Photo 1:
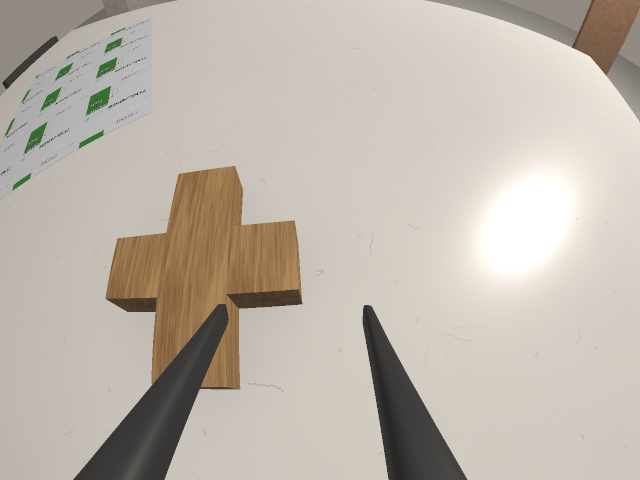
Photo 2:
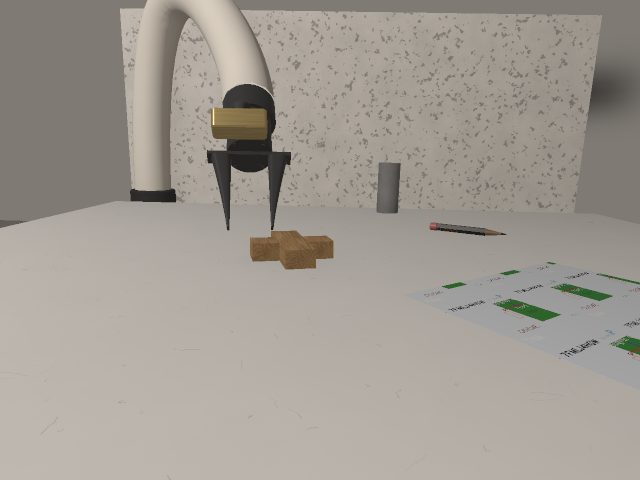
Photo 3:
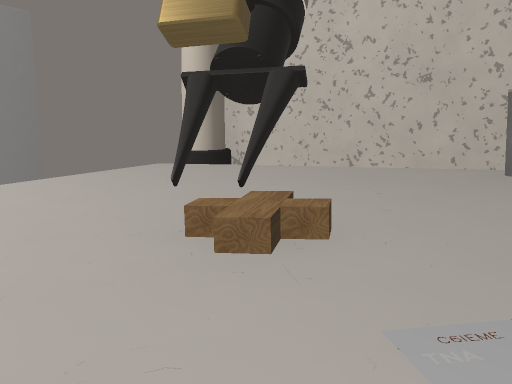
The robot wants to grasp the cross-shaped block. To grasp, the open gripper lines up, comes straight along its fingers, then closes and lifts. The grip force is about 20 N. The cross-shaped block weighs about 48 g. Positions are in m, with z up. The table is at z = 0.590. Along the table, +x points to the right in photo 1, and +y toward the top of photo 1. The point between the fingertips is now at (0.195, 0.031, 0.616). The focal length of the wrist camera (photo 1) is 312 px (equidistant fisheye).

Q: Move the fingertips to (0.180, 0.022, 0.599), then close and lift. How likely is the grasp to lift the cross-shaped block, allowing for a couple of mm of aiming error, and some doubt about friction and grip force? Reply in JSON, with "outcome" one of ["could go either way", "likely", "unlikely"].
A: {"outcome": "unlikely"}

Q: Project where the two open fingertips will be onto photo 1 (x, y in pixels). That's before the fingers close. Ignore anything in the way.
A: (200, 346) and (314, 351)

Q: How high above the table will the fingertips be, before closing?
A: 0.009 m
